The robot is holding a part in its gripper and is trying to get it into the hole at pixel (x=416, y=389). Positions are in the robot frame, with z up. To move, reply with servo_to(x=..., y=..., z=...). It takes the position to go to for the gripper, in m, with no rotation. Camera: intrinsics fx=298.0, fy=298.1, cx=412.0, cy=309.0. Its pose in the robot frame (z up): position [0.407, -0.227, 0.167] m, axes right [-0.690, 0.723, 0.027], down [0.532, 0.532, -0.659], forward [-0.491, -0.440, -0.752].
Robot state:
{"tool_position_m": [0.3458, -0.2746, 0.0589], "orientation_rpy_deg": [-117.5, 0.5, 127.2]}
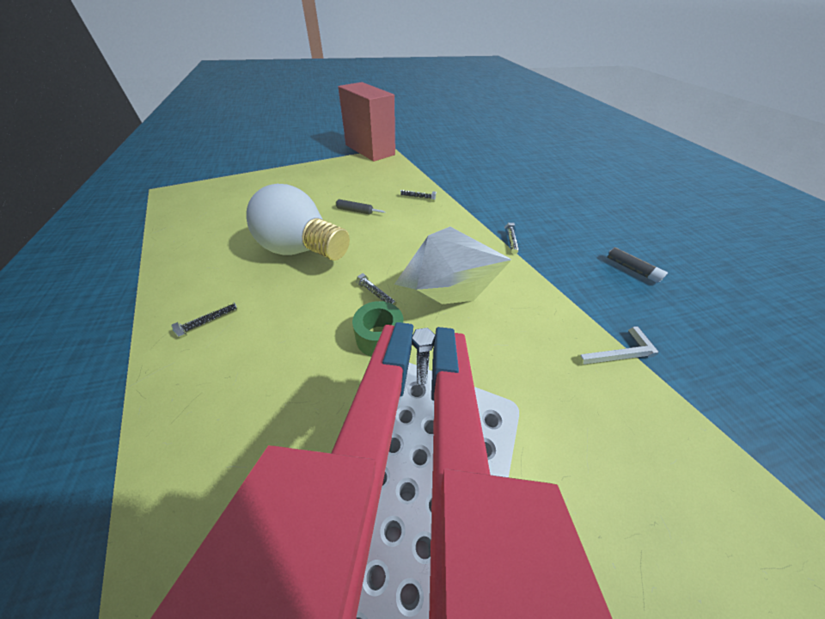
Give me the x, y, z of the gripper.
[0.3458, -0.2746, 0.0589]

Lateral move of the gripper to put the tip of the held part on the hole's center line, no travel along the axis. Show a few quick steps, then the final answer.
Now at [0.3458, -0.2746, 0.0589]
Move by [0.0051, 0.0011, 0.0000]
x: 0.3458 + 0.0051 = 0.3509
y: -0.2746 + 0.0011 = -0.2735
z: 0.0589 + 0.0000 = 0.0589
Final answer: servo_to(x=0.3509, y=-0.2735, z=0.0589)
